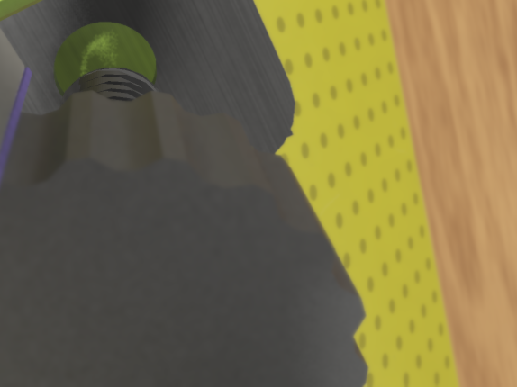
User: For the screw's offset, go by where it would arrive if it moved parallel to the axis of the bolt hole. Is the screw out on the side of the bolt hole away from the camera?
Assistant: Yes
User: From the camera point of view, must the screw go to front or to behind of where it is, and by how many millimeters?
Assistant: To front, 4 mm
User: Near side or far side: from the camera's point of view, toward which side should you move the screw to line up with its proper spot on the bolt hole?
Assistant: Near side
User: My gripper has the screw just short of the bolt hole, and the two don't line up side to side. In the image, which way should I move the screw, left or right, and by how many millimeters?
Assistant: Left, 1 mm
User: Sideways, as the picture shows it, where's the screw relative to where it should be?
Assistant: Too far right
